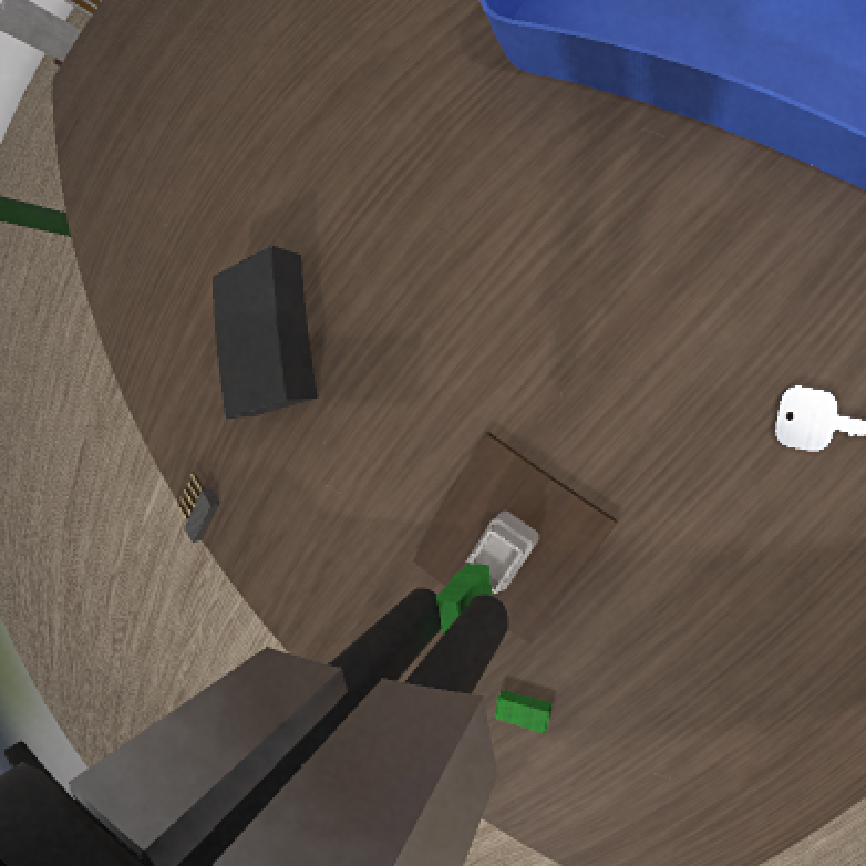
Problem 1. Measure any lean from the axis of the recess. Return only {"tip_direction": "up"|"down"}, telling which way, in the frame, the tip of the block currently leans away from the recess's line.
{"tip_direction": "up"}
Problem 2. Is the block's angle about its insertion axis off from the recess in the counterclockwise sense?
Yes.
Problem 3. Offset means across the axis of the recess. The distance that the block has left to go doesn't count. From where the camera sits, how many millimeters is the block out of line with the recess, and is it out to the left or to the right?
5.9 mm, to the right
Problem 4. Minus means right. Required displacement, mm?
5.9 mm
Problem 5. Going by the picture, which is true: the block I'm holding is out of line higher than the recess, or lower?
higher
